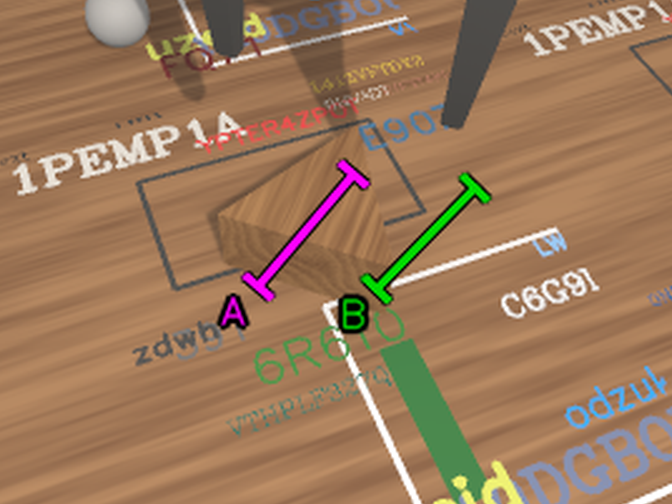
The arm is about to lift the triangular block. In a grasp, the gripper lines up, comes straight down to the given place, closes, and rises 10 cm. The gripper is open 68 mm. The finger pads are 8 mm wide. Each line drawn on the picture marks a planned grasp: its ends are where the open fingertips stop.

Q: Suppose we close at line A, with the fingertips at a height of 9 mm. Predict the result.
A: A finger hits the triangular block on the way in.
